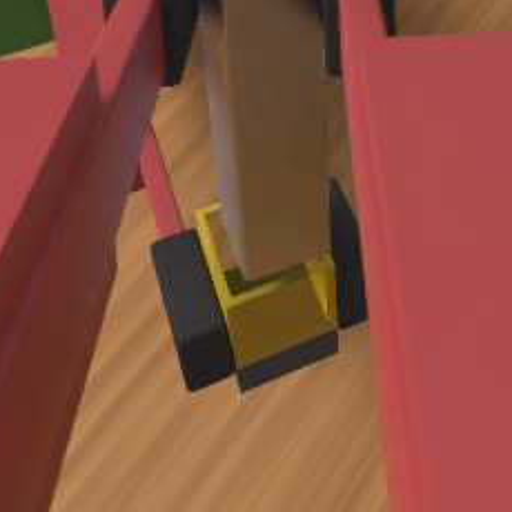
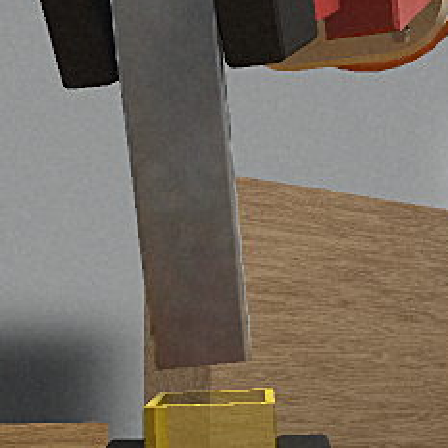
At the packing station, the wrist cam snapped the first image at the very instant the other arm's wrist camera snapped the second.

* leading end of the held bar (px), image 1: (275, 232)
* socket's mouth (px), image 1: (263, 237)
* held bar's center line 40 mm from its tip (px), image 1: (261, 41)
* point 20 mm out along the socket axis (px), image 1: (254, 168)
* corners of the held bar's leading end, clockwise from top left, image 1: (219, 213), (301, 186), (333, 252), (245, 282)
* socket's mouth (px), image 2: (213, 397)
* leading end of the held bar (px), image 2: (205, 355)
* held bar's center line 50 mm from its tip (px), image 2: (169, 29)
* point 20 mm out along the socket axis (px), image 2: (209, 270)
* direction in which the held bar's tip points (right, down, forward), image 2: [0.09, 0.97, 0.22]
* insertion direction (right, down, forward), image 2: [0.03, 1.00, 0.07]
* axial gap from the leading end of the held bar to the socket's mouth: 6.4 mm
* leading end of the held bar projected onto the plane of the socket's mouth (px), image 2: (206, 394)
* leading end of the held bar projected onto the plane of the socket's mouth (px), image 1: (277, 253)
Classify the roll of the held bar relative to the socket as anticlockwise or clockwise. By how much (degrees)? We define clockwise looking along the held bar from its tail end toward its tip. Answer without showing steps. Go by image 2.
0 degrees
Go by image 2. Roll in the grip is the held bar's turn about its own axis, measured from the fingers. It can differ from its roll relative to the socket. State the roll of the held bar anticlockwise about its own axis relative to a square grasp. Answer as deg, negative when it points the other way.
+19
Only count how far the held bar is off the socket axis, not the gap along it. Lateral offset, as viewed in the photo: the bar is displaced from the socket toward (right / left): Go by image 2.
Left
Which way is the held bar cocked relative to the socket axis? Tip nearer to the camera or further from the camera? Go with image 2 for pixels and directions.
further
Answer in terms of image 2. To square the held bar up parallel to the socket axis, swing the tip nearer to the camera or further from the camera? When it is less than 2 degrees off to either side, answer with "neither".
nearer
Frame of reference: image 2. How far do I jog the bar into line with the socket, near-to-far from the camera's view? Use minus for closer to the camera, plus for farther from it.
-3.9 mm
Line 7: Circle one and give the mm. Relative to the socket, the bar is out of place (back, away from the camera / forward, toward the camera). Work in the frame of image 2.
Back, away from the camera, 3.9 mm
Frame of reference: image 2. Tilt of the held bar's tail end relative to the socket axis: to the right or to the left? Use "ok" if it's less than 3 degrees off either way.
left
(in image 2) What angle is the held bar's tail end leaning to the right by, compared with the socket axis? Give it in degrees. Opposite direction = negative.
-4
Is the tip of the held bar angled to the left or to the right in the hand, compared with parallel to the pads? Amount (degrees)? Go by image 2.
0 degrees
